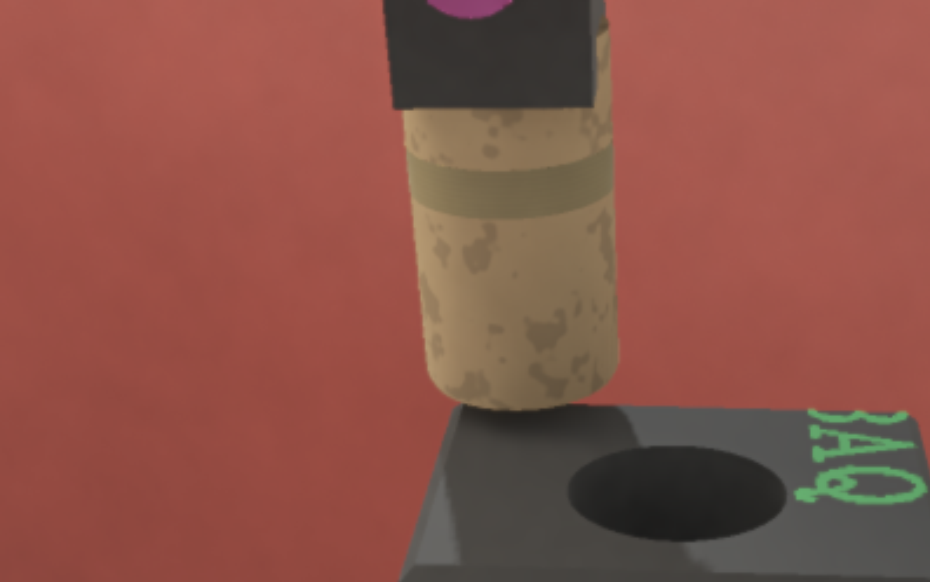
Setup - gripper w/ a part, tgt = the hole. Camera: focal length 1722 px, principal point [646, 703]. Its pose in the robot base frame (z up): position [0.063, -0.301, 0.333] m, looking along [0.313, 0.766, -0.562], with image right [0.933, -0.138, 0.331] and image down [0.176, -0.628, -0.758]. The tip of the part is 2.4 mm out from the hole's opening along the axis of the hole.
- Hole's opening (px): [677, 490]
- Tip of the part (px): [523, 371]
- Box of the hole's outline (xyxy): [567, 445, 786, 541]
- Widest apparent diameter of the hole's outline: 220 px
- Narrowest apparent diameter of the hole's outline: 96 px
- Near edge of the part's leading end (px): [520, 410]
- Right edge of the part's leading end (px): [614, 368]
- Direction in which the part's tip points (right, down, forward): [0.02, 0.82, 0.57]
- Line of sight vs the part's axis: 66 degrees
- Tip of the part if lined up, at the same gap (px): [677, 458]
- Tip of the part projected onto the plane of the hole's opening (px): [524, 401]
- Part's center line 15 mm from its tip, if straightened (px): [518, 165]
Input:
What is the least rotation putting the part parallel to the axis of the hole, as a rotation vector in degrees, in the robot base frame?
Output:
[-2, 2, -1]
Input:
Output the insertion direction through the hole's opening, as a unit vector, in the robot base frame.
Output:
[0.30, -0.11, -0.95]
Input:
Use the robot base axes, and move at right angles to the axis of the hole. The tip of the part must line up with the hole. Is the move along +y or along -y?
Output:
-y
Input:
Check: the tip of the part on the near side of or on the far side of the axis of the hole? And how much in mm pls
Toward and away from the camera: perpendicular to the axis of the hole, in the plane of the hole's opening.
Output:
15.2 mm to the far side
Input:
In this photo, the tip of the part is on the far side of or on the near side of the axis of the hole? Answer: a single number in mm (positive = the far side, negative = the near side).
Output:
15.2
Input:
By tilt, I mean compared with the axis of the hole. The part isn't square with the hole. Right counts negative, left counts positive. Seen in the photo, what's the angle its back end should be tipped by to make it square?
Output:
-2°
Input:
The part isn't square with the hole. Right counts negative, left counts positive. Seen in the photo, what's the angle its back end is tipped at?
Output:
2°
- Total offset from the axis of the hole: 18.6 mm
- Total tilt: 3 degrees
